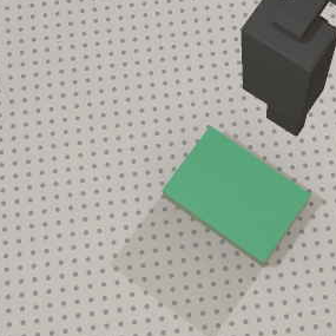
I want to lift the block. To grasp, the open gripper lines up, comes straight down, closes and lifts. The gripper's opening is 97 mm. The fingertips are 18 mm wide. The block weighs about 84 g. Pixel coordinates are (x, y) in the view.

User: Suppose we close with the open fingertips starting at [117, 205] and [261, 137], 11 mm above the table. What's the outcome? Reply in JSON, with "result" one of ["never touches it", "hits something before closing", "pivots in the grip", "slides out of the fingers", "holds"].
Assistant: {"result": "slides out of the fingers"}
